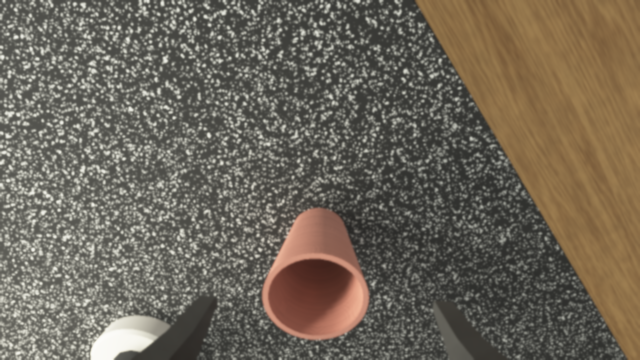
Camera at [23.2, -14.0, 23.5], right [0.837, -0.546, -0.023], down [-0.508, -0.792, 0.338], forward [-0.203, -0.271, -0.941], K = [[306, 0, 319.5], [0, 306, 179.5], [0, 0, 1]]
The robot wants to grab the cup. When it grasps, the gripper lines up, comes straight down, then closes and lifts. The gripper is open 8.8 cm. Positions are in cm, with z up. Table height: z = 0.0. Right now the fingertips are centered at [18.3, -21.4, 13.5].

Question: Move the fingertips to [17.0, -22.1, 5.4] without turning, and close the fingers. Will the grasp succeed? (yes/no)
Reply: no
